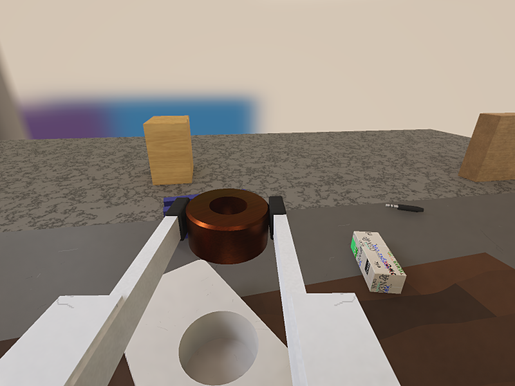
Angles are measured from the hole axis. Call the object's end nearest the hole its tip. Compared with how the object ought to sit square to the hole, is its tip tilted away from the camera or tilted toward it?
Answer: Away from the camera
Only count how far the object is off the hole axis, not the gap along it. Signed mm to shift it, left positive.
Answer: 6.7 mm
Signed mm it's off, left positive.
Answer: -6.7 mm
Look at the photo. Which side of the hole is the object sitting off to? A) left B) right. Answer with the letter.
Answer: B
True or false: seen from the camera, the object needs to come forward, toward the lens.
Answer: True
